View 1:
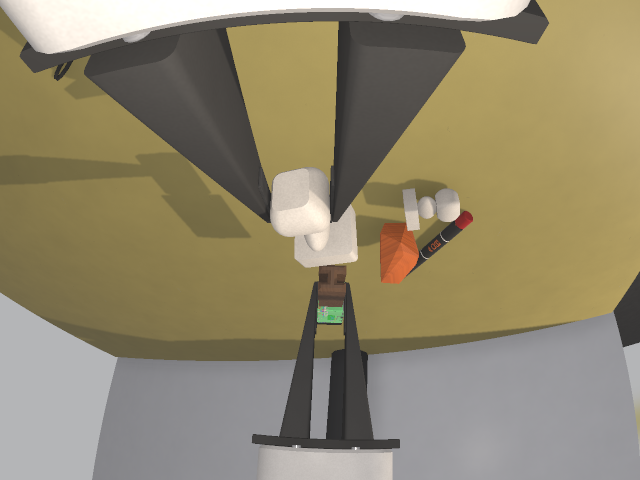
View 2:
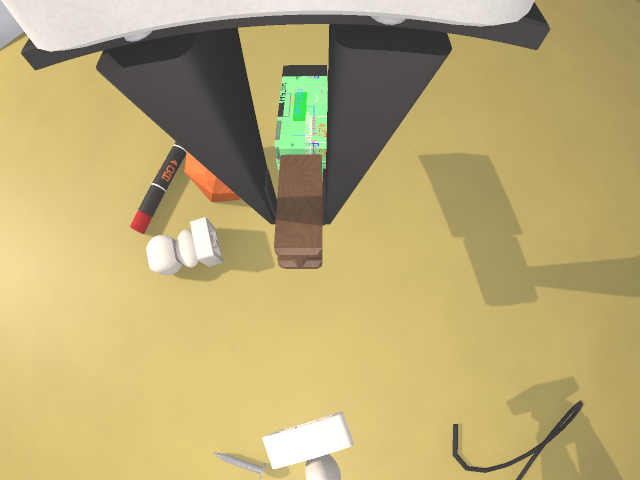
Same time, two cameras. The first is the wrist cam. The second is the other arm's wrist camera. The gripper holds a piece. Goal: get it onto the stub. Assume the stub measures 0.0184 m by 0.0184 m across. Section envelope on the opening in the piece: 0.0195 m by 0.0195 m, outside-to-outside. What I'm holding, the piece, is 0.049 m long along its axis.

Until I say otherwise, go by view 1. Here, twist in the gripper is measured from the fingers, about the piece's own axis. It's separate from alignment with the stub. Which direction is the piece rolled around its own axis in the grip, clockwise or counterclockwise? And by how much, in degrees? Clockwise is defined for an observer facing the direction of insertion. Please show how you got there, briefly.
Across its leading end, its midline runs from (303, 242) to (356, 234)
Square in the fingers, that would run from (303, 242) to (356, 234)
So it's rolled about 0°
Answer: 0 degrees
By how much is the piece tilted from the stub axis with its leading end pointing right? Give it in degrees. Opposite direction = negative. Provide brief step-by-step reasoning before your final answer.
Leading end at (329, 238)
30 mm back along its center line: (307, 211)
If it were straight, that would be at (330, 209)
The difference has a component of 22.8 px left
At about 2.41 px/mm, that's 22.8 / 2.41 = 9.5 mm
Its rear end leans asin(9.5 / 30) = 18° that way, so its leading end points right
Answer: +18
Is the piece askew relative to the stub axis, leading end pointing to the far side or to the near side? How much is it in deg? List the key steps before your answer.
Leading end at (329, 238)
30 mm back along its center line: (307, 211)
If it were straight, that would be at (330, 209)
The difference has a component of 1.9 px to the near side
At about 2.12 px/mm, that's 1.9 / 2.12 = 0.9 mm
Its rear end leans asin(0.9 / 30) = 2° that way, so its leading end points to the far side
Answer: far side, 2 degrees
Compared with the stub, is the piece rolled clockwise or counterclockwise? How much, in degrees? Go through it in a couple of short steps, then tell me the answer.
Across its leading end, its midline runs from (303, 242) to (356, 234)
Matched to the stub, that would run from (303, 241) to (356, 236)
So it's rolled about 3° counterclockwise
Answer: counterclockwise, 3 degrees
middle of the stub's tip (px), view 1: (332, 277)
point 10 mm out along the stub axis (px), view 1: (332, 272)
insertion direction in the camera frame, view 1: [0.01, 0.40, 0.92]
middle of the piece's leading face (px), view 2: (305, 423)
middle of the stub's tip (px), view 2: (299, 262)
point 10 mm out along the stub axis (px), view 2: (298, 285)
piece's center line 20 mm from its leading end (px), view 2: (323, 474)
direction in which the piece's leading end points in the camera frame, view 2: [-0.32, -0.84, 0.44]
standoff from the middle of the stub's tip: 62.2 mm
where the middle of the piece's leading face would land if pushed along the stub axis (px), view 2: (307, 262)
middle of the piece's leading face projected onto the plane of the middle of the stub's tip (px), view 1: (327, 277)
